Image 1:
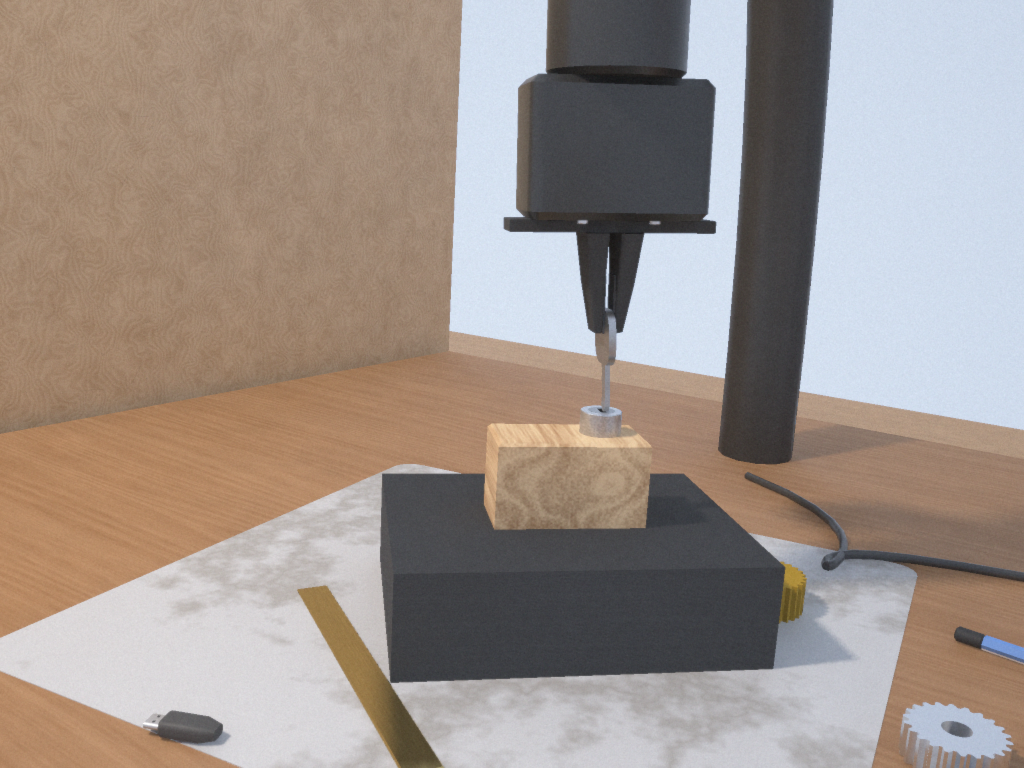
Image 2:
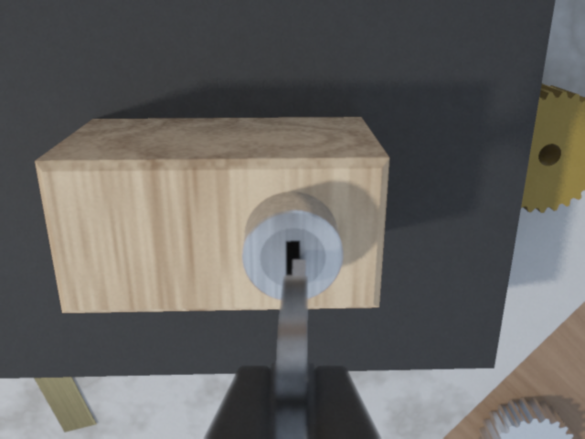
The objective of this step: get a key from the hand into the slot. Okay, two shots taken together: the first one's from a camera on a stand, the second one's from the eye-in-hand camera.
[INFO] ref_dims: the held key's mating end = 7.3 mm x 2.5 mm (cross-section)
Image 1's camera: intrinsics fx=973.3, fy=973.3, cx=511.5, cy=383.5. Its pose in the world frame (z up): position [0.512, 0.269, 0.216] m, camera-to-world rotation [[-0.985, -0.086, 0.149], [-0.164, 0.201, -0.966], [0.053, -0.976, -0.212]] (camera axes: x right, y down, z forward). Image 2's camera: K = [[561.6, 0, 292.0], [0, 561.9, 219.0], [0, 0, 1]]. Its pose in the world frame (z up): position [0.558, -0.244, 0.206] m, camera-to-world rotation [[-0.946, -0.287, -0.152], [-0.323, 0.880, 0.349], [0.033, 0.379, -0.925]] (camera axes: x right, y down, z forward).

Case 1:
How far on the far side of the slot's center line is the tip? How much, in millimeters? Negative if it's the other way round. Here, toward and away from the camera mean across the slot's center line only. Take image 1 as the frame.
-2.0
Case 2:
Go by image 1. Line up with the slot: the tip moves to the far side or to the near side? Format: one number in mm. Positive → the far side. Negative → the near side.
2.0
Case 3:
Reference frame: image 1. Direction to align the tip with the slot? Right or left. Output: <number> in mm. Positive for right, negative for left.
-2.0
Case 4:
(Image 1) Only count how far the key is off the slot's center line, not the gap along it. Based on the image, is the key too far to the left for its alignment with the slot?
No
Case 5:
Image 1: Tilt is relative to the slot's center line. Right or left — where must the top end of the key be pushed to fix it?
It must be pushed to the right.
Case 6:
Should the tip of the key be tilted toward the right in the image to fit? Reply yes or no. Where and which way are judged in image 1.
no
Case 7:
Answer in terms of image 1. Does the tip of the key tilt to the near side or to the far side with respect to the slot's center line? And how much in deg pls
near side, 1°
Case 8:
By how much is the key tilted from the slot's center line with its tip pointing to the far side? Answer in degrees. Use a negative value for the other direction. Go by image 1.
-1
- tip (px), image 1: (605, 411)
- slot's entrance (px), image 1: (601, 410)
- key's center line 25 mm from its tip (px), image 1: (605, 360)
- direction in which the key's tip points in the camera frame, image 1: [0.02, 0.98, 0.19]
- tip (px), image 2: (299, 269)
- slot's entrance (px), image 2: (292, 258)
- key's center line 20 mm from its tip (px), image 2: (297, 320)
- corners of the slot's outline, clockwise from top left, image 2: (285, 240), (300, 240), (300, 275), (285, 275)
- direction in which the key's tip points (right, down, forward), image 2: [0.03, -0.35, 0.94]
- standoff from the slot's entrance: 0.3 mm
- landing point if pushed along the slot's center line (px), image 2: (299, 269)
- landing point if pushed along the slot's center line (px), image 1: (605, 411)
